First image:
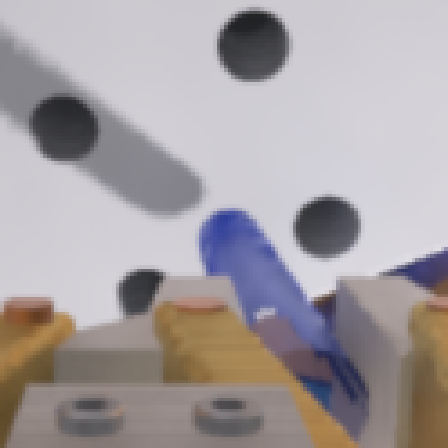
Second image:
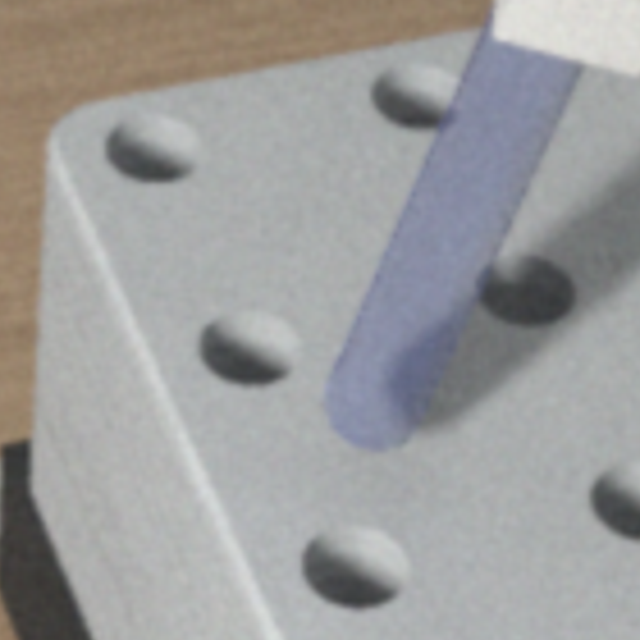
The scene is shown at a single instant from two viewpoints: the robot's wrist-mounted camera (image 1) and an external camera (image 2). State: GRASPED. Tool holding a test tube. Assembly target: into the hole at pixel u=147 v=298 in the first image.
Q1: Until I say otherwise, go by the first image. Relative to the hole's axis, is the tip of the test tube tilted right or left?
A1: left

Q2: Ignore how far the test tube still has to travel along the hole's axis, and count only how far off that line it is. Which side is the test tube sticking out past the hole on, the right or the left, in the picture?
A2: right

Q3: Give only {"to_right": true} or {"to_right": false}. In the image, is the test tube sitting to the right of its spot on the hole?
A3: {"to_right": true}
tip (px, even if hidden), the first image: (229, 240)
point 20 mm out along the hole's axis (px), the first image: (143, 343)
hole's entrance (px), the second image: (249, 348)
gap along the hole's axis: 0.7 cm
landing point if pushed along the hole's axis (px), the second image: (363, 452)

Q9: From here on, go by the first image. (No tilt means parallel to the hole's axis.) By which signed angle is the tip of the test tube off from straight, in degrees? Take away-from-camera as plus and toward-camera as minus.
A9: +12.0°
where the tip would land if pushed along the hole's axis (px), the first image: (228, 227)
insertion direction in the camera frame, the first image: [0.04, -0.45, 0.89]
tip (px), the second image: (368, 414)

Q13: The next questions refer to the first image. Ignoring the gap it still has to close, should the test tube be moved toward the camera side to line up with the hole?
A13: No

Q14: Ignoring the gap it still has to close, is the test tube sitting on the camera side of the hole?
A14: Yes
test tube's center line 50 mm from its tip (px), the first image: (256, 298)
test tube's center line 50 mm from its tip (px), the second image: (490, 142)
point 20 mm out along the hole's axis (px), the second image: (259, 234)

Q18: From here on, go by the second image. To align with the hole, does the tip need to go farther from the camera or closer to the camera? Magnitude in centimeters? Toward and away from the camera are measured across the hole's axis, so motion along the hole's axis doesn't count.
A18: farther, 1.6 cm
